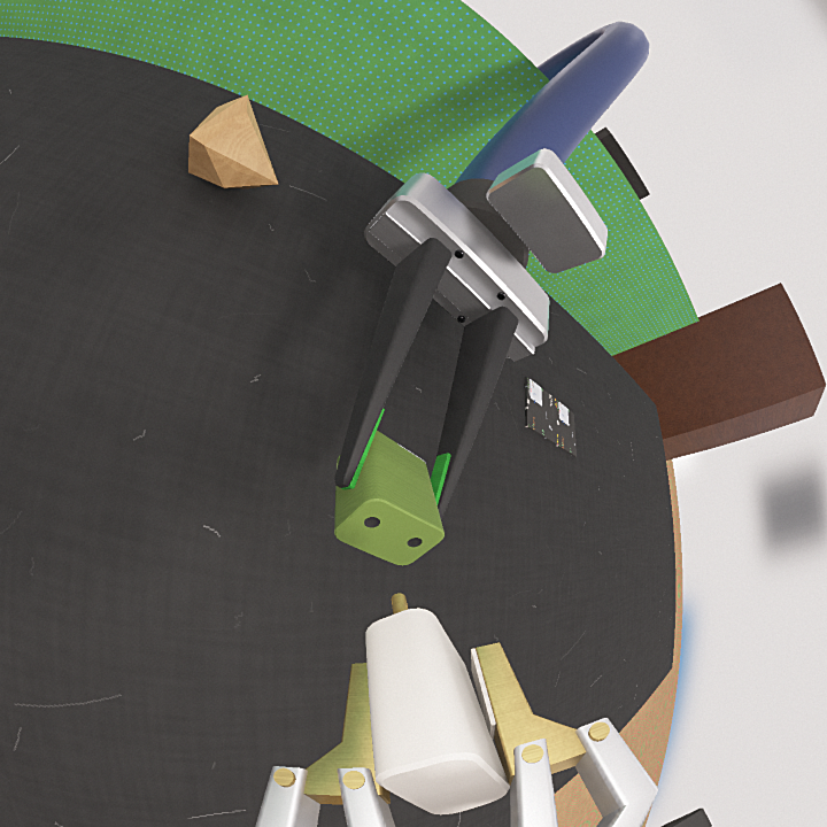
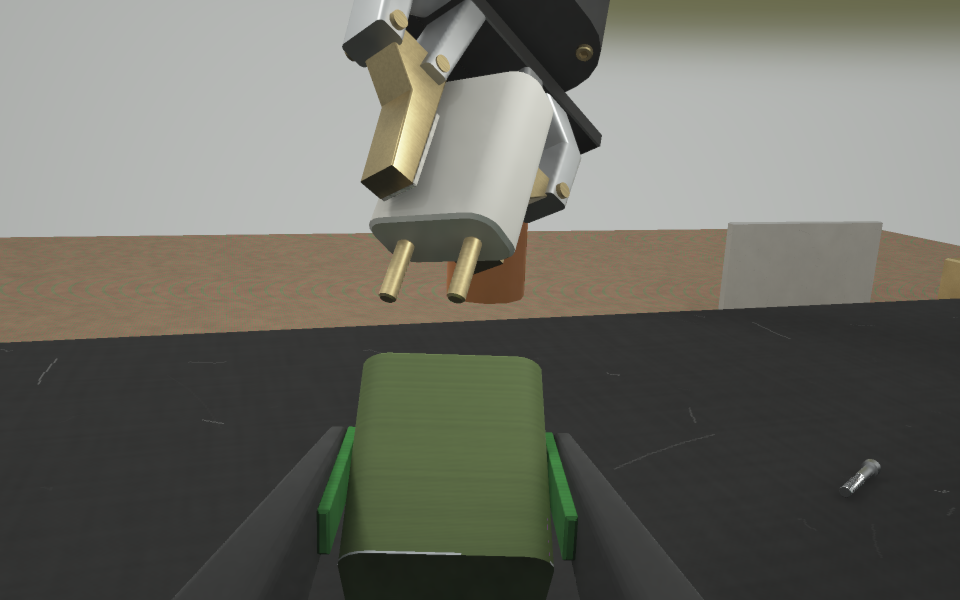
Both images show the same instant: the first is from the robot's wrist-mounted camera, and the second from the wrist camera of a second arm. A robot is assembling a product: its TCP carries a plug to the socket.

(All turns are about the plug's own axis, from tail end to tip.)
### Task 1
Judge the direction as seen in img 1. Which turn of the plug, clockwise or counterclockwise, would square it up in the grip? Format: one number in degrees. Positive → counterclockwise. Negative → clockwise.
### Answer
-16.1
